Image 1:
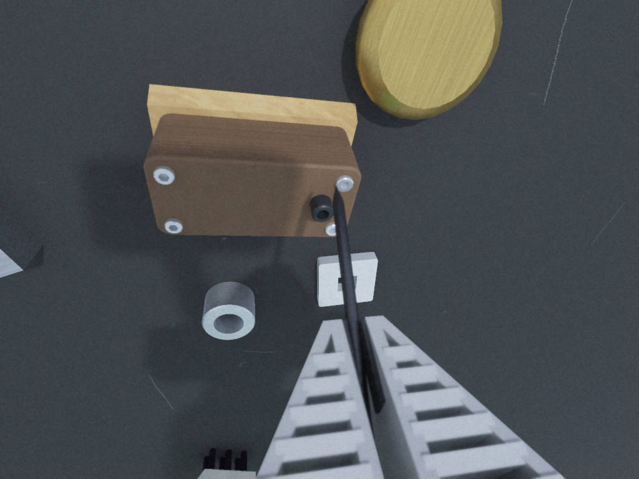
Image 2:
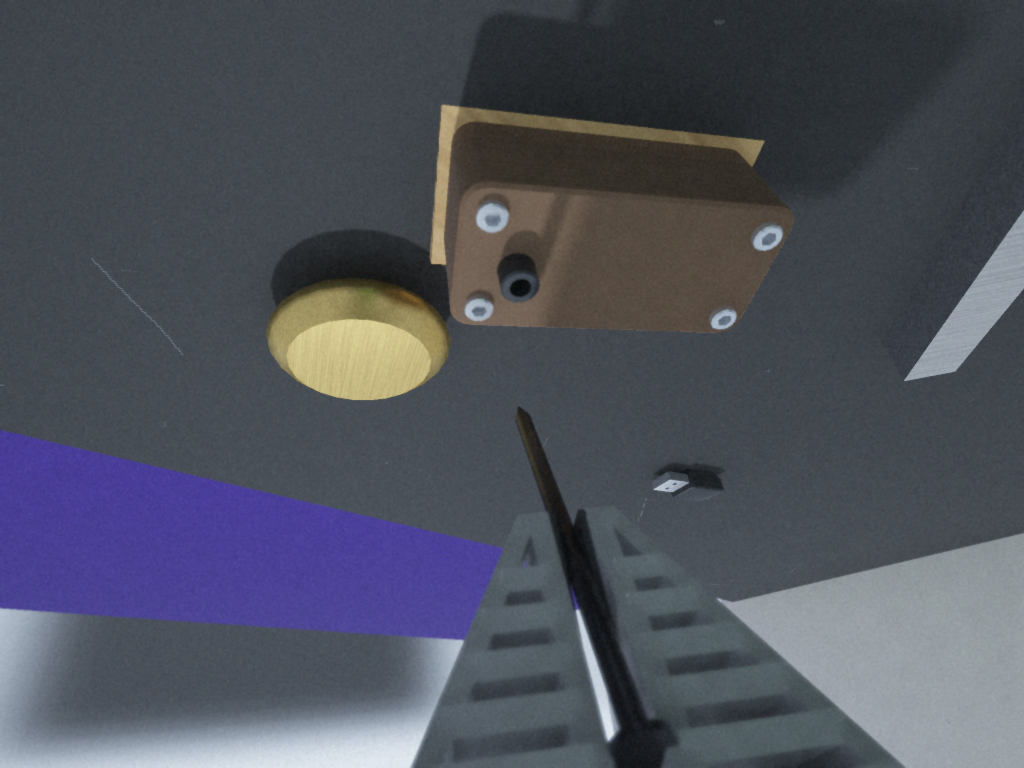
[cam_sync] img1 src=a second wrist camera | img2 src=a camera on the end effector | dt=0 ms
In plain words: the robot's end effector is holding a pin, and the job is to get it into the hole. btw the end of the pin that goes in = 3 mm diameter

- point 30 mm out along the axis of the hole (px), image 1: [339, 292]
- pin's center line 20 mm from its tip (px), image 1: [345, 260]

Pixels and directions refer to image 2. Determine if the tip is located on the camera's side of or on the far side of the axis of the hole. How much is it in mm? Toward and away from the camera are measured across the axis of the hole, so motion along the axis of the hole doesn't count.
19.3 mm to the far side

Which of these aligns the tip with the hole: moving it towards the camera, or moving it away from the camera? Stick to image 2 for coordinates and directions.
towards
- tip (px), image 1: [336, 187]
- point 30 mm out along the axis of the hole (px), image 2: [550, 414]

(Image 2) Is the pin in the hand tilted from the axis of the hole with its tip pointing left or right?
left
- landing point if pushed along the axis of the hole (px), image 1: [329, 162]

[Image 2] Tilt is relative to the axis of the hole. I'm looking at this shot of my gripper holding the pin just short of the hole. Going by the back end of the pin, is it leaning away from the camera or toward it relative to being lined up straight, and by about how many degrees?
Toward the camera, 19.6°

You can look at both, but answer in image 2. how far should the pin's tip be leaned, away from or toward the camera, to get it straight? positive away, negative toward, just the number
-19.6°
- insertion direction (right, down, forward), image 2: [-0.13, -0.72, 0.68]
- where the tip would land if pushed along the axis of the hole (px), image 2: [511, 366]
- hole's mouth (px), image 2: [520, 288]
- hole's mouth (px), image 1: [322, 214]
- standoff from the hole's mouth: 11.1 mm
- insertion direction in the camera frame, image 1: [-0.13, -0.72, 0.68]
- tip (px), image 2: [518, 407]
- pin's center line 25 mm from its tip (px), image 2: [546, 484]

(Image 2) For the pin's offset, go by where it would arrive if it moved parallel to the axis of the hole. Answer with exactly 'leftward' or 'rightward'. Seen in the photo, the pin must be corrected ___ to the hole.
rightward

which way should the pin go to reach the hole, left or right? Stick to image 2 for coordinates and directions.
right

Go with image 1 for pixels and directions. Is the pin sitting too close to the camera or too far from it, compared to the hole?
Too close
